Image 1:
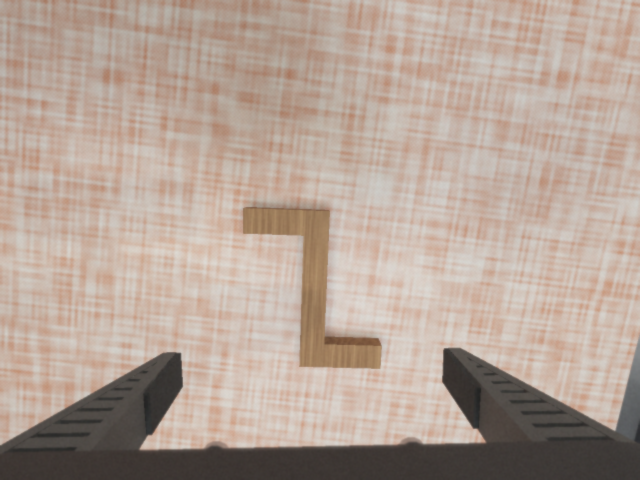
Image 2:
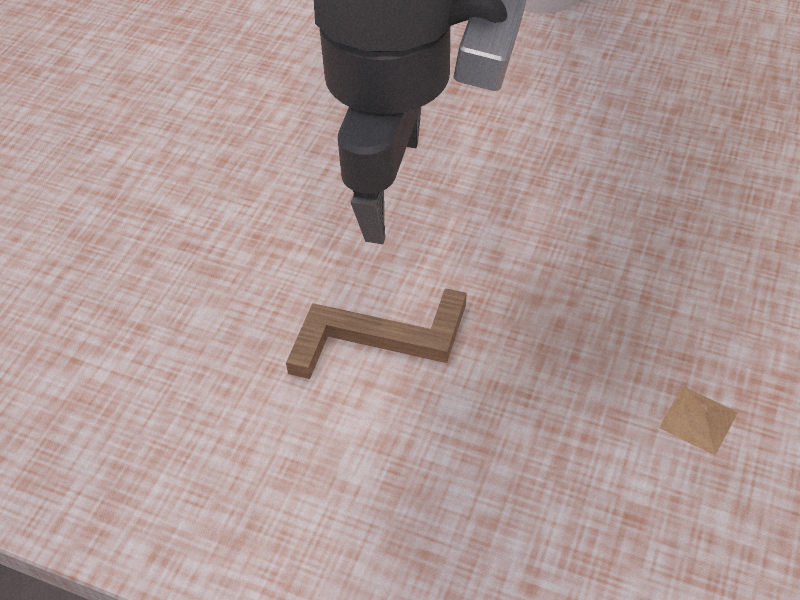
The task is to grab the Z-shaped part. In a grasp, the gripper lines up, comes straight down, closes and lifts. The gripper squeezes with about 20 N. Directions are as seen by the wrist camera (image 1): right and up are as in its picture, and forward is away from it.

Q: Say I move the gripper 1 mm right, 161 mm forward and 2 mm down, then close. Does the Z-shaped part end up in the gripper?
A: Yes

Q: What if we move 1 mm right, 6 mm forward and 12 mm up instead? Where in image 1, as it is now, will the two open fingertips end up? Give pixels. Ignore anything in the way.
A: (192, 329) and (441, 325)

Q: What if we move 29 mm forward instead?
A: (208, 345) and (419, 341)

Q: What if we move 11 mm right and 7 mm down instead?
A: (218, 390) and (477, 385)

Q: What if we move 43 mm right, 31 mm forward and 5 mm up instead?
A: (316, 332) and (523, 329)

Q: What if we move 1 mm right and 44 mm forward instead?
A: (220, 335) and (412, 332)

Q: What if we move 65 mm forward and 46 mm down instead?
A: (229, 419) and (400, 416)

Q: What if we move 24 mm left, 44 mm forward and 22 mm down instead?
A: (164, 385) and (357, 381)
